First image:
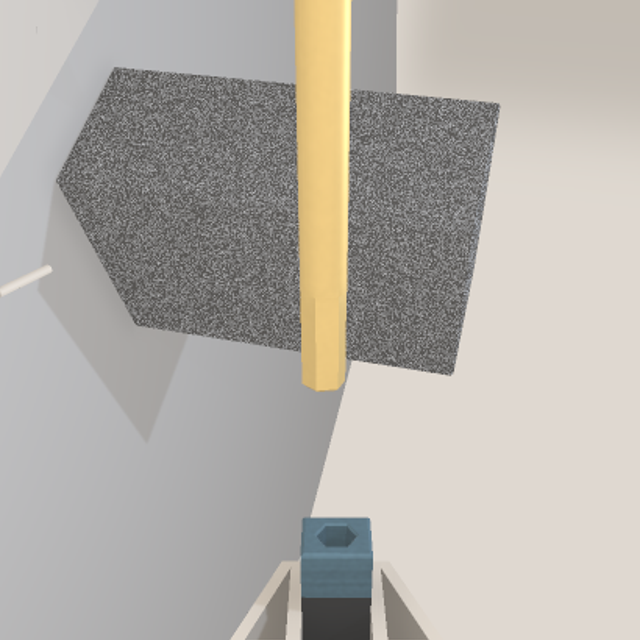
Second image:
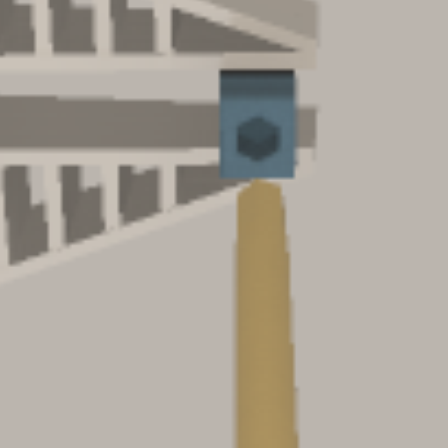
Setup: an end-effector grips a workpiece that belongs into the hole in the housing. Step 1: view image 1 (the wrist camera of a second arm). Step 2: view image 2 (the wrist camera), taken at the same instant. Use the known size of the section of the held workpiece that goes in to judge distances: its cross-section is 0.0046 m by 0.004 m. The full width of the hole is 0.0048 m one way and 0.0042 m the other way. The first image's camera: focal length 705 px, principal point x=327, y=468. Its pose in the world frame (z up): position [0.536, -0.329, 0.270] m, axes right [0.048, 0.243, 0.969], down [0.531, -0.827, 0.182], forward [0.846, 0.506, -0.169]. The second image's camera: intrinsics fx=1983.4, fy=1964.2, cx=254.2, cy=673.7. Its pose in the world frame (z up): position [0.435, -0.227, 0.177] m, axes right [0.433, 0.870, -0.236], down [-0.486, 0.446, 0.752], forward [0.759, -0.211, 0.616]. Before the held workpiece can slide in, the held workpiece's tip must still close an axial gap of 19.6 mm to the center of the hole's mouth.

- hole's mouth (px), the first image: x=336, y=534
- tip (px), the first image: x=323, y=384
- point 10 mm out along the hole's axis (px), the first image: x=337, y=463
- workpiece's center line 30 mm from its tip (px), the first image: x=322, y=53
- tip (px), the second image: x=261, y=200
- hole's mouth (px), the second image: x=257, y=139
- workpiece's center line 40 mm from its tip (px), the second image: x=265, y=403
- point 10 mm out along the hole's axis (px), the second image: x=257, y=176
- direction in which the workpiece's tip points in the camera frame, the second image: [-0.01, -0.58, 0.81]
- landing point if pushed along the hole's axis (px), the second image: x=261, y=125
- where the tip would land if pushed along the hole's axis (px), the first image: x=324, y=532
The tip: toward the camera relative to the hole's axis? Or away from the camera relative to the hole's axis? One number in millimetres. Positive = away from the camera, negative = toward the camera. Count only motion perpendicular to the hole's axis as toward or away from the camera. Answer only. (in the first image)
0
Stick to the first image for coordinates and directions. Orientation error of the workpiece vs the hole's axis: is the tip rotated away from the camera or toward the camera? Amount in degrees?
0°
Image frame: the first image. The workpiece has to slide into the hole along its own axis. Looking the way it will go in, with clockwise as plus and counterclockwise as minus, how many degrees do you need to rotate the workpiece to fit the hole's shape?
+11°
